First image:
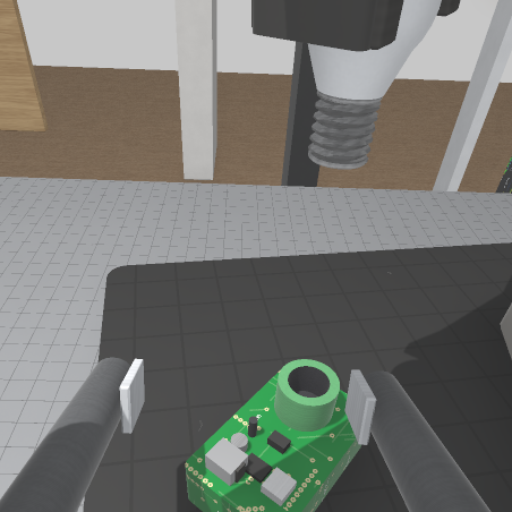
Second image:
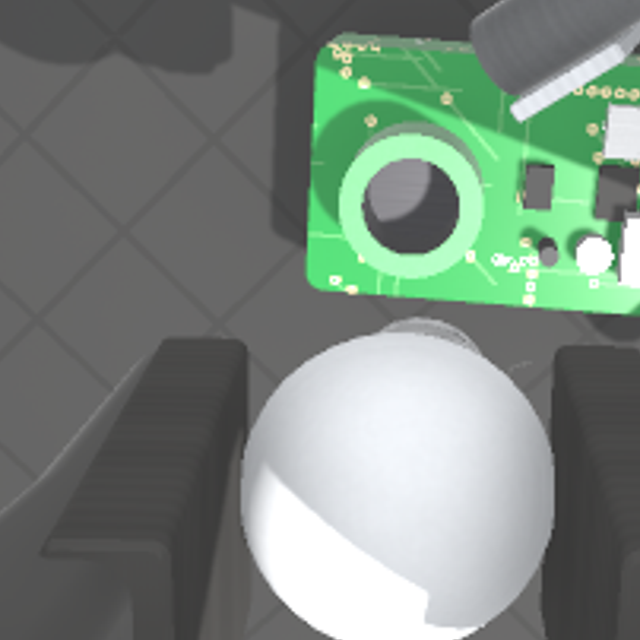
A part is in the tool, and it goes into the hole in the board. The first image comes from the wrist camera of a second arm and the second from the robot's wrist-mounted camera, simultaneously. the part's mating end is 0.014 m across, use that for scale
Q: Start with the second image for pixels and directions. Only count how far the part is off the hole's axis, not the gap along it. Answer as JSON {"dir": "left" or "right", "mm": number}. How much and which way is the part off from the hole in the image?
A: {"dir": "right", "mm": 5.1}

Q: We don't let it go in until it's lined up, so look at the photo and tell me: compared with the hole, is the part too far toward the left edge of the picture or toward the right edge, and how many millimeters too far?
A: Toward the right edge, 5.1 mm

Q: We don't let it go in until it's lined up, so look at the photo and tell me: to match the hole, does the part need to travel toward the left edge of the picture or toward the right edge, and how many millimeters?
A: Toward the left edge, 5.1 mm

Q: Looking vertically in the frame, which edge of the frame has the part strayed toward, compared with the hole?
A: The bottom edge

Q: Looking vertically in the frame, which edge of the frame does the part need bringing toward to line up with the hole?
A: The top edge
